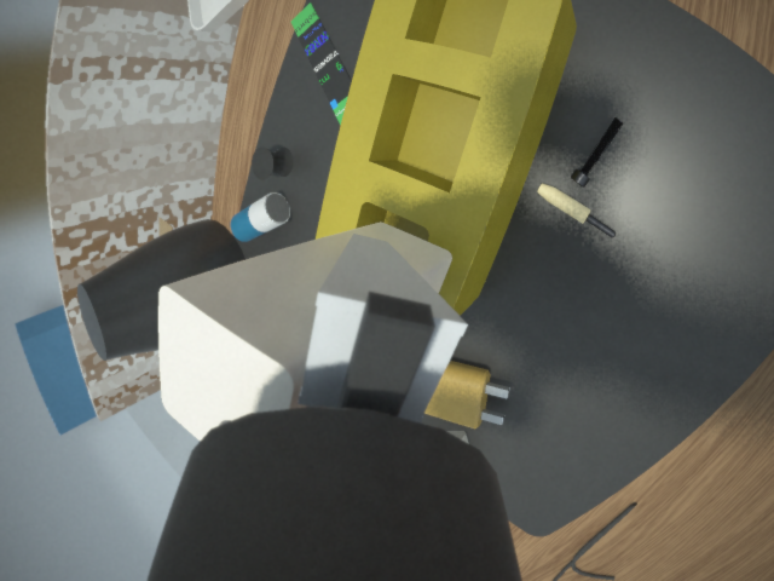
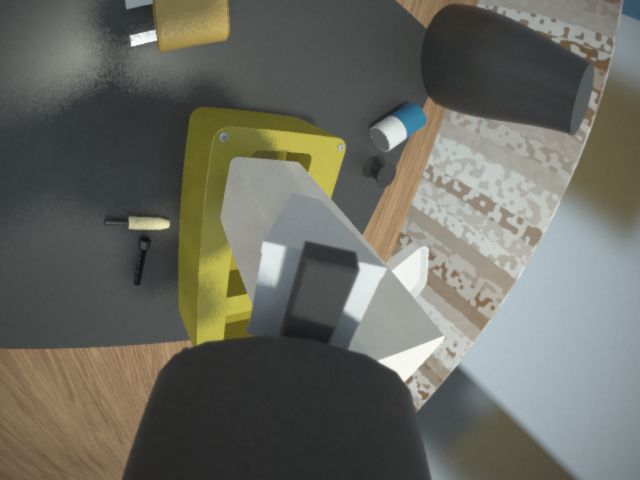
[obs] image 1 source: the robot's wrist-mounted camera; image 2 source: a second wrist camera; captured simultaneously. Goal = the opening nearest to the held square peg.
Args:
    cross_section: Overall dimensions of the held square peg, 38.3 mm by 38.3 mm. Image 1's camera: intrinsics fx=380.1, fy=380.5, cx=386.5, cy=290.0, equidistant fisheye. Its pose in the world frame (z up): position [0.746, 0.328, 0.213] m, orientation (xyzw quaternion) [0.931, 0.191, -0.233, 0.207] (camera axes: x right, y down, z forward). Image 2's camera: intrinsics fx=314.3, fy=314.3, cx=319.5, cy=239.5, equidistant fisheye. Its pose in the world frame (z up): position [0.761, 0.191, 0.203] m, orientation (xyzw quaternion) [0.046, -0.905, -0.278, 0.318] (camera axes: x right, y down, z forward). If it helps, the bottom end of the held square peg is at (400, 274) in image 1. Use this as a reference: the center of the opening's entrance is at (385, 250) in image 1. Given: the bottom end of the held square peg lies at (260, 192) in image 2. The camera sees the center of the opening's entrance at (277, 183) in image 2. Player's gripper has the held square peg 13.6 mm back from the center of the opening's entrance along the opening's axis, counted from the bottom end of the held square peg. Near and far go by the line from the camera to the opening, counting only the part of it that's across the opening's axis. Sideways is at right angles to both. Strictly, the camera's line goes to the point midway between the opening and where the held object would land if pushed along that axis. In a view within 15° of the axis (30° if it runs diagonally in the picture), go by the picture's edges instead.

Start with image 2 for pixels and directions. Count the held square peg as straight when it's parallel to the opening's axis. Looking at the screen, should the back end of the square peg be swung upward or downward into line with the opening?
upward

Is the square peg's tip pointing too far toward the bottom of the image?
No

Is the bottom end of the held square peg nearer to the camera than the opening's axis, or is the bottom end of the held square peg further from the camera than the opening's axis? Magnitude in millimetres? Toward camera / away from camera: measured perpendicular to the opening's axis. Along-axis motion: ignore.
14 mm nearer

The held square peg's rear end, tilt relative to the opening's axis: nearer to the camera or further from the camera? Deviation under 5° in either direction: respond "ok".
ok

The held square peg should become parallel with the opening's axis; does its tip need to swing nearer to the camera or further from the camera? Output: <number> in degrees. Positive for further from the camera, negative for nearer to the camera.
-2
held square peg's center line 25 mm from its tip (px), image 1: (378, 289)
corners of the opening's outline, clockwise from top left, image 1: (363, 199), (431, 230), (407, 301), (345, 268)
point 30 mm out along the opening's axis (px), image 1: (349, 265)
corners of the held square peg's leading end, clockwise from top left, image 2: (231, 156), (302, 162), (284, 222), (219, 222)
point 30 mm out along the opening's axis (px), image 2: (303, 207)
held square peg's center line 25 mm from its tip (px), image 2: (275, 219)
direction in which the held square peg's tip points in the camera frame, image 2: [-0.43, -0.62, 0.66]
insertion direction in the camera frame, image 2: [-0.55, -0.53, 0.64]
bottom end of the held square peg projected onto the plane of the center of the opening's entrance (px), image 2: (250, 182)
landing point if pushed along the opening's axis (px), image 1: (414, 267)
